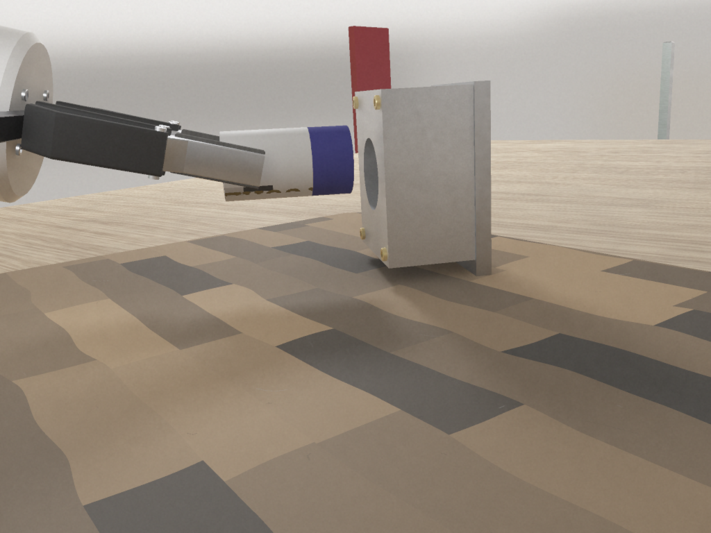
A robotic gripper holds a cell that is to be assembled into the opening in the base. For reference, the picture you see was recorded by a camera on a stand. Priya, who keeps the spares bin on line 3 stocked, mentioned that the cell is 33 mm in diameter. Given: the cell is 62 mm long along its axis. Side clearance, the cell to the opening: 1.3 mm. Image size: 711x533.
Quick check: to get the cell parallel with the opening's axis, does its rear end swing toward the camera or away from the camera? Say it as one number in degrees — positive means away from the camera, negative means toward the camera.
0
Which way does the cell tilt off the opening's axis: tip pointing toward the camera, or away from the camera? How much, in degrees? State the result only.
0°
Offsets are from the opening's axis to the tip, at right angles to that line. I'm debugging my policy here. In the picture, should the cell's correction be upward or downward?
Downward
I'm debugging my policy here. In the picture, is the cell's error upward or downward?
Upward
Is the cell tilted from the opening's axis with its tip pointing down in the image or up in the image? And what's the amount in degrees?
1° down
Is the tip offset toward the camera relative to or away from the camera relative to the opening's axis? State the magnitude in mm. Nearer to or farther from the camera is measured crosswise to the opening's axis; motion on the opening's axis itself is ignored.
Hard to tell from this view: probably between 8.0 mm toward and 3.0 mm away. A closer look or another angle would help.
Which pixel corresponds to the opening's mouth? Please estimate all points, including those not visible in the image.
x=370, y=174
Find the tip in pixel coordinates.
x=348, y=159
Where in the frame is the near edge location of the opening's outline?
x=378, y=174
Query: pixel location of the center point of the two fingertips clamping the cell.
x=259, y=165
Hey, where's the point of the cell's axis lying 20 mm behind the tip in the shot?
x=308, y=161
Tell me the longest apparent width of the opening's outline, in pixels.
72
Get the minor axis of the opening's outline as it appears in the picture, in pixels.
14
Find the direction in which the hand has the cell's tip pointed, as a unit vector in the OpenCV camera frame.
[0.98, -0.08, 0.15]
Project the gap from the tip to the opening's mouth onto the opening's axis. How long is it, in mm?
10.6 mm
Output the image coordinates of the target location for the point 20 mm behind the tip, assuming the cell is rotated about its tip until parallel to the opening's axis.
x=308, y=162
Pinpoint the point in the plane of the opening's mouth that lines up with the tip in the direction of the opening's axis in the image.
x=370, y=158
